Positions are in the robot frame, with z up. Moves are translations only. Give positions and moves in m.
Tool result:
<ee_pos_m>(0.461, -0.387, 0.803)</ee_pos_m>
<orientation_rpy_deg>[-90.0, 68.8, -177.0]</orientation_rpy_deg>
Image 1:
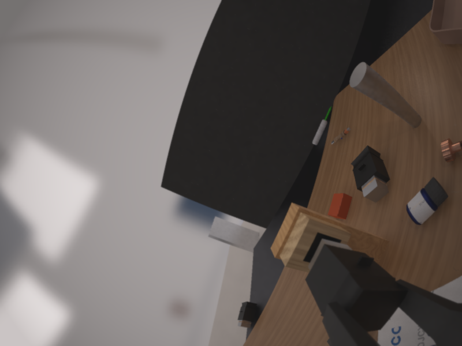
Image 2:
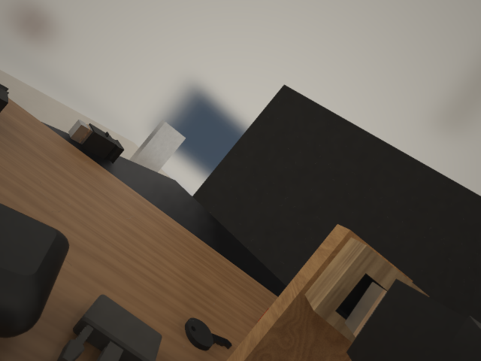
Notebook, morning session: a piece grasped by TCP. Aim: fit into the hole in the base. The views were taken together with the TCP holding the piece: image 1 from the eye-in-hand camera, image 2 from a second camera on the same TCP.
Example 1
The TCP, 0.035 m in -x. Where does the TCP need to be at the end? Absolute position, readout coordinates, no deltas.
(0.426, -0.387, 0.803)
